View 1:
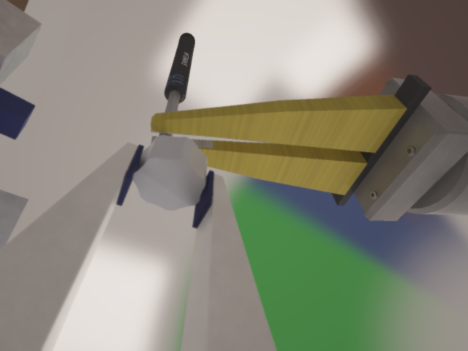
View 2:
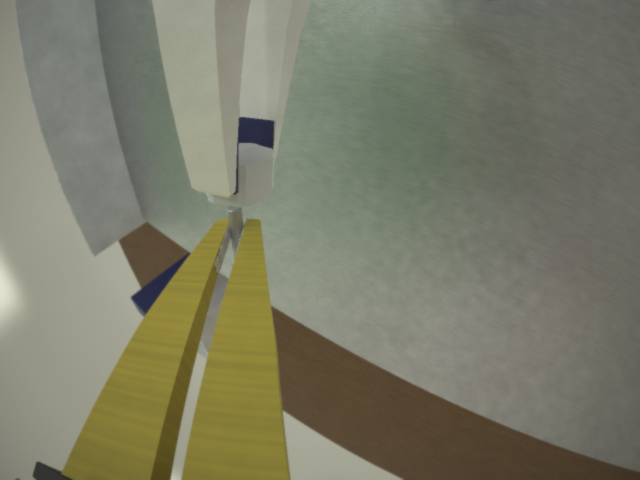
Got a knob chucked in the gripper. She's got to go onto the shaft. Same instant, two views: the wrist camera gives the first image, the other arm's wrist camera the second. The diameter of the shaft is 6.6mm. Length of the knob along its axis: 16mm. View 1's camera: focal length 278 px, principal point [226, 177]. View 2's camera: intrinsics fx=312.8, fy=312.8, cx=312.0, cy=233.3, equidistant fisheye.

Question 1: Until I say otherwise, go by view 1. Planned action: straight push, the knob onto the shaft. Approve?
Not yet. Swing the knob's back end 3° to the right and 4° further from the camera, pivoting on its leading end. Move the knob 6.8 mm to the left and 5.7 mm further from the camera. Then push it straight on.
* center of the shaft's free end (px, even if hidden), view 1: [162, 151]
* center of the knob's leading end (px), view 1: [175, 161]
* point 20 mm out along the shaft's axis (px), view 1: [155, 181]
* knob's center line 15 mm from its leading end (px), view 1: [169, 184]
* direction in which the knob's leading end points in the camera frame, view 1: [0.01, -0.64, 0.77]
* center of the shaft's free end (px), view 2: [234, 207]
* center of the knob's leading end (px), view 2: [238, 191]
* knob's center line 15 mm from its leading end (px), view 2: [238, 155]
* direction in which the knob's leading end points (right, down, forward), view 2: [-0.10, 0.84, 0.53]
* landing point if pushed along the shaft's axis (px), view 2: [241, 216]
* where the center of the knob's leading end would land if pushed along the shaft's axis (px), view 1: [178, 145]
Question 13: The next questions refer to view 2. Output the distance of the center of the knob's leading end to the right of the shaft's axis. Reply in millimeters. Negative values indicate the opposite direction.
+2.7
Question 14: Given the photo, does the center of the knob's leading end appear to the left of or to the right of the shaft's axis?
right
